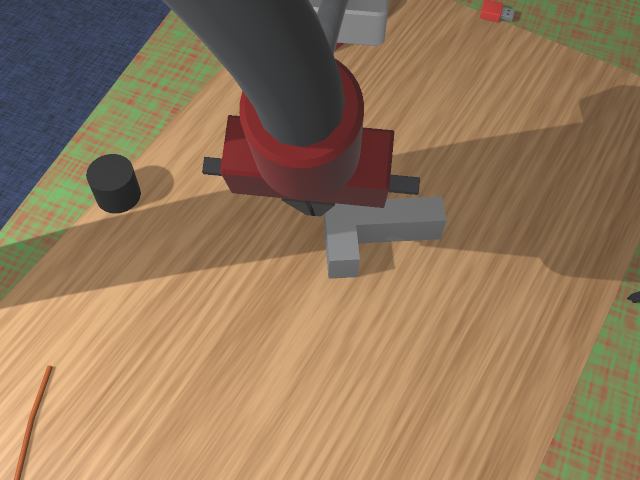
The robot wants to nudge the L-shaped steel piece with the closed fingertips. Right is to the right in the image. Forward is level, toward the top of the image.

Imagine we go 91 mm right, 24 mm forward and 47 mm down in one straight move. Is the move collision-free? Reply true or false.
false
